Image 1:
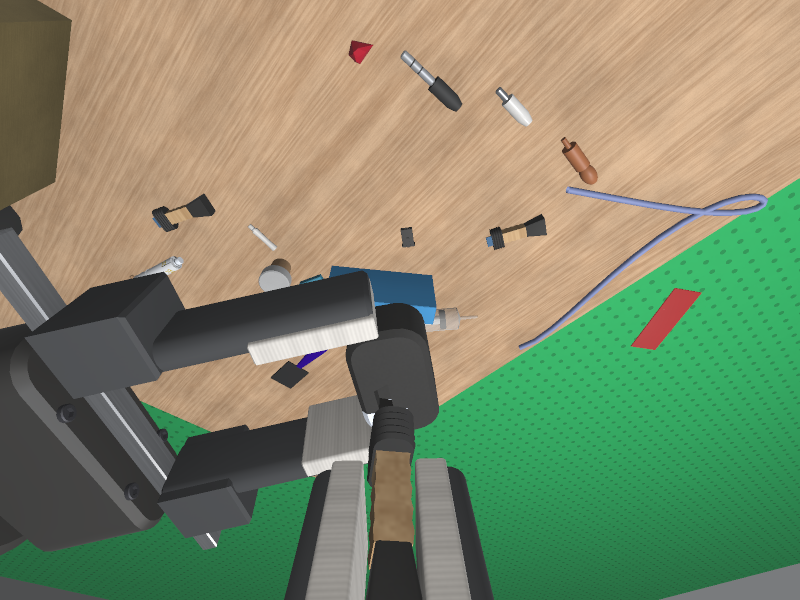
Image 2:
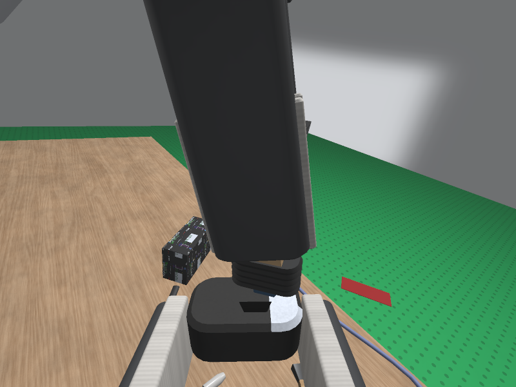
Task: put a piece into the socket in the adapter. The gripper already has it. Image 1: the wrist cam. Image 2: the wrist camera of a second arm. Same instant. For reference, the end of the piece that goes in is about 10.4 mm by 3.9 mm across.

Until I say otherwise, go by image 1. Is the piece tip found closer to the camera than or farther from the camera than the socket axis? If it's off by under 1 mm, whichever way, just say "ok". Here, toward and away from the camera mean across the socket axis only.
Farther
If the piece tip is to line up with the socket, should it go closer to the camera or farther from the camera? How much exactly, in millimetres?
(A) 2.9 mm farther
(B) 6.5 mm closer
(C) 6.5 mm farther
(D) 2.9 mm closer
D
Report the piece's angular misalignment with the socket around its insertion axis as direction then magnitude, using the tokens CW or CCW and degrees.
CW 19
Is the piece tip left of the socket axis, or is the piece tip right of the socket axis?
Right
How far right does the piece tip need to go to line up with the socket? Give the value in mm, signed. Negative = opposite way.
-2.0
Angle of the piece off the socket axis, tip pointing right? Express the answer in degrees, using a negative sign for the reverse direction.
0
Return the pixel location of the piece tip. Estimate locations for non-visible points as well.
(390, 421)
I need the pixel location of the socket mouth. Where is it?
(383, 399)
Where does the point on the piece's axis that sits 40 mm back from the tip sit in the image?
(390, 573)
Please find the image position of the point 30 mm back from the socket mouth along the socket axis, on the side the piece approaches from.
(381, 491)
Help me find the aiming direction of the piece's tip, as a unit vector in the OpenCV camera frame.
[-0.02, -0.49, 0.87]
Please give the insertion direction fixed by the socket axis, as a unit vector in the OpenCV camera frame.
[-0.02, -0.49, 0.87]
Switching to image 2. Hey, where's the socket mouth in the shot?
(255, 307)
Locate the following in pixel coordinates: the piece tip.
(265, 290)
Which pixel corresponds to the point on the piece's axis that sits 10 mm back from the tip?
(266, 266)
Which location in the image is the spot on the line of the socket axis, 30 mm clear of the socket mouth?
(256, 231)
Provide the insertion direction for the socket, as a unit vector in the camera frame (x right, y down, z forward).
[-0.01, 0.91, 0.42]
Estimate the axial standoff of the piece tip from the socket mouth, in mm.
5.9 mm
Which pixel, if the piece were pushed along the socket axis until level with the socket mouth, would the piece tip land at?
(265, 303)
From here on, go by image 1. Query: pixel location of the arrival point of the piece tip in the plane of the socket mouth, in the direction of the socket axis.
(390, 406)
